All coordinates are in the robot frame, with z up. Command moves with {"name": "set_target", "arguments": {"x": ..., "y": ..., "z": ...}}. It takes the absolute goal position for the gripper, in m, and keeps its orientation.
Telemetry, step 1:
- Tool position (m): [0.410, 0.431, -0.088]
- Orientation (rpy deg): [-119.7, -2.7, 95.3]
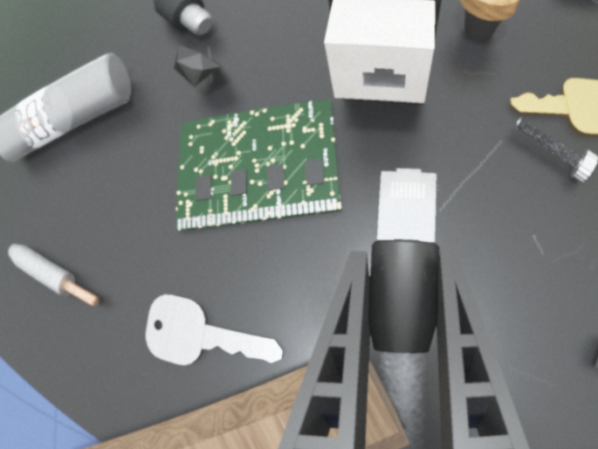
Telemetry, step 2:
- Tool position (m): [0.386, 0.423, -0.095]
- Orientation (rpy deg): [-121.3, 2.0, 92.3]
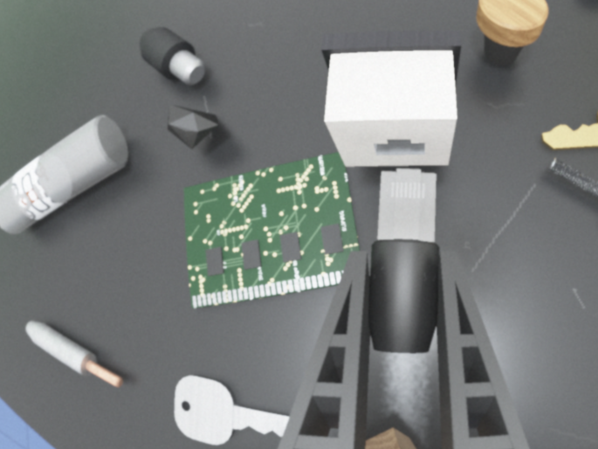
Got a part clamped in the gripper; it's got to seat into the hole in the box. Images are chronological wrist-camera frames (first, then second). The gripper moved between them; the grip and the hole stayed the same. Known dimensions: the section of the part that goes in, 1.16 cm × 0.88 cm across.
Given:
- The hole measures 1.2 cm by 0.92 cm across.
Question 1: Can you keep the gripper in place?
{"name": "set_target", "arguments": {"x": 0.386, "y": 0.423, "z": -0.095}}
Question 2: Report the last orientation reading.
[-121.3, 2.0, 92.3]
